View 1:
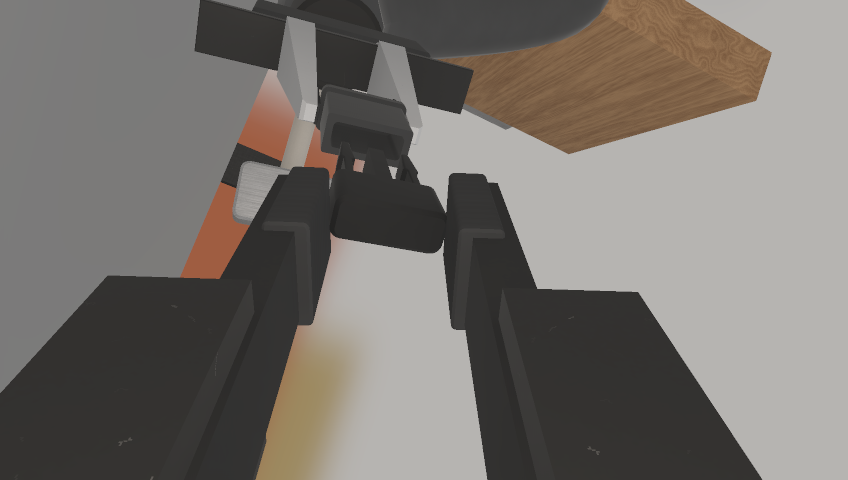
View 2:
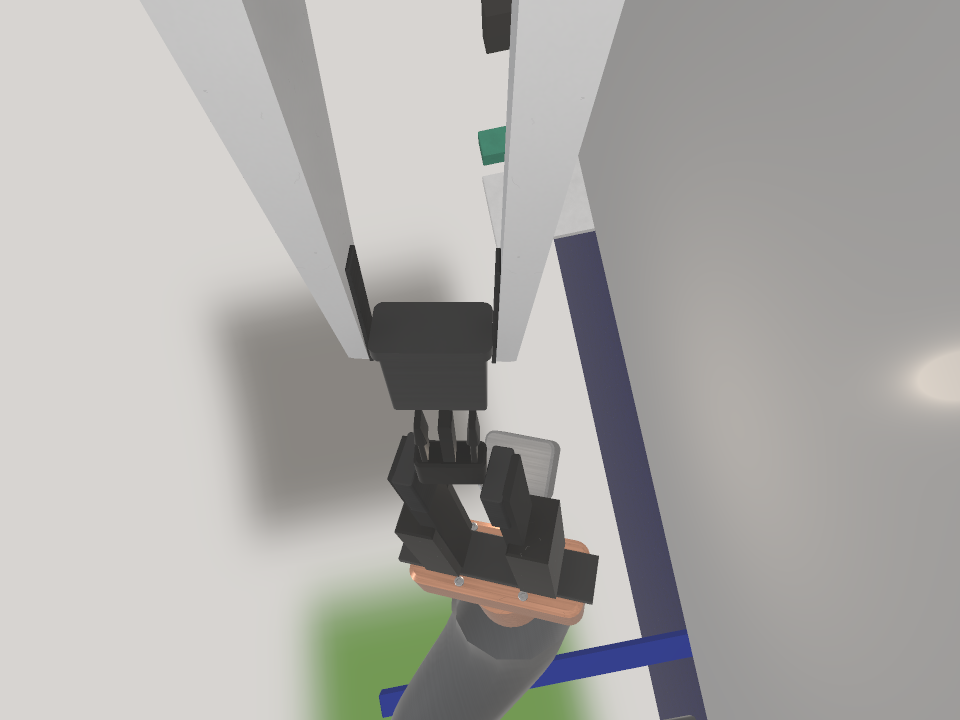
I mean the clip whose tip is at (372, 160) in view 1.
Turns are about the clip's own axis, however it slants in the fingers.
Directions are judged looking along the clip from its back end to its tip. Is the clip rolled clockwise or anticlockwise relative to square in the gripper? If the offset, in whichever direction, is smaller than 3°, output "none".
Clockwise
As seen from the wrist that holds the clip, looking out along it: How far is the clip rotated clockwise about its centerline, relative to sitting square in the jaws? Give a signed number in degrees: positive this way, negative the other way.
12.9
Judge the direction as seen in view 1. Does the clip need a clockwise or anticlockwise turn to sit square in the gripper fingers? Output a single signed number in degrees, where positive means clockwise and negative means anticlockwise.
-12.9
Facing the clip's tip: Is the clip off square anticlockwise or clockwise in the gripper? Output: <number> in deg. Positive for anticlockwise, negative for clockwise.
12.9
